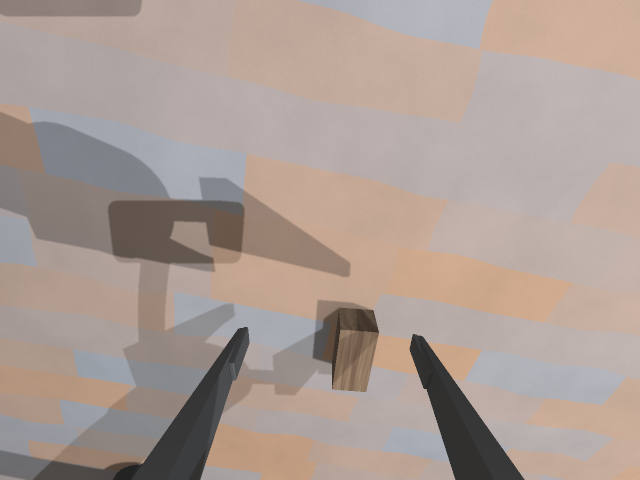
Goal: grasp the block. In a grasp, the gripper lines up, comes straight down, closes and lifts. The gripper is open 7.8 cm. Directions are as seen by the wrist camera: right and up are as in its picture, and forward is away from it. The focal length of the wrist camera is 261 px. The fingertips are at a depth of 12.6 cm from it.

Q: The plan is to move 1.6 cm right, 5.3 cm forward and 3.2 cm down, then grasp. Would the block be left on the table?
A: No.

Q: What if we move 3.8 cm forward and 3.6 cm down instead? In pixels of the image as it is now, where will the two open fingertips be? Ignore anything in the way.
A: (265, 369) and (389, 375)

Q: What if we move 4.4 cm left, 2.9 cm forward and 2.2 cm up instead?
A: (187, 279) and (318, 284)
